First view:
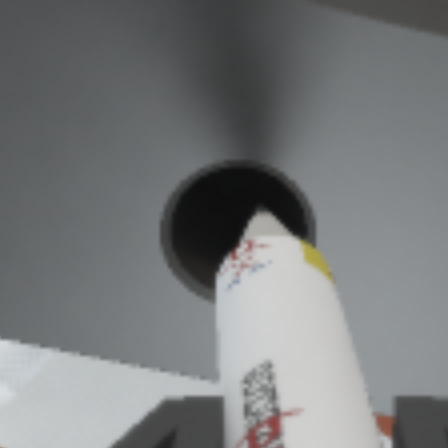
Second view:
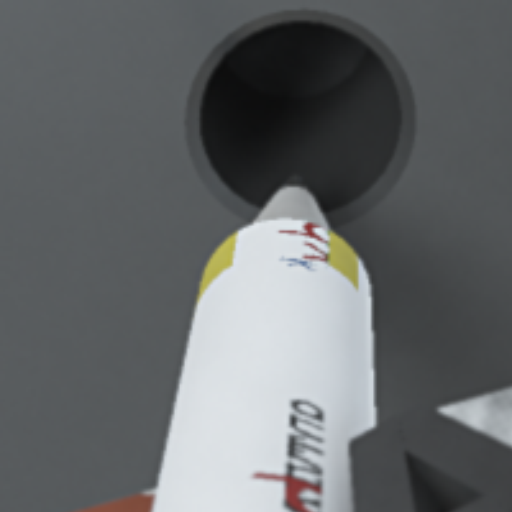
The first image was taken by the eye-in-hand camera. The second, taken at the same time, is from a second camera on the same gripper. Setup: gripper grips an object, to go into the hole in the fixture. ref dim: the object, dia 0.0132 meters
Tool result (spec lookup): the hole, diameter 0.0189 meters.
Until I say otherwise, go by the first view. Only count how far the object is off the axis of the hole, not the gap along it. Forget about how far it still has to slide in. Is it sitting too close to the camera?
Yes

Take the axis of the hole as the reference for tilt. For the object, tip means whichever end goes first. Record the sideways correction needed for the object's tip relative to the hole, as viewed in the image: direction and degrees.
Right, 3°

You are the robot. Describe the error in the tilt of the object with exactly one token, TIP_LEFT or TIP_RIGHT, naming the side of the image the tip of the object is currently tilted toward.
TIP_LEFT

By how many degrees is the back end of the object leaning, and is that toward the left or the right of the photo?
3°, toward the right.

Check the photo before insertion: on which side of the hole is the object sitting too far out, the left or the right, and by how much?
The right, 2.9 mm
